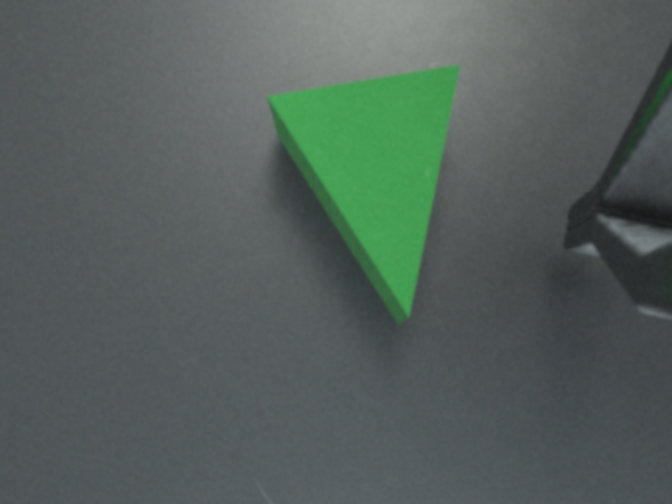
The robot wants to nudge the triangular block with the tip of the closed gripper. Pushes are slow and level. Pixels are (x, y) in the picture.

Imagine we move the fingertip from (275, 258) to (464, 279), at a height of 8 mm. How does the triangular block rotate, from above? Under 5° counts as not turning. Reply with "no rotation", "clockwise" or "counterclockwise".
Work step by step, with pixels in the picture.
In the picture, it goes mostly right.
The center of mass is at (375, 172). Projected to the push's height, it's at (374, 178).
The push's line passes below the center of mass.
Pushing right, below the center of mass, turns it counterclockwise.
Answer: counterclockwise
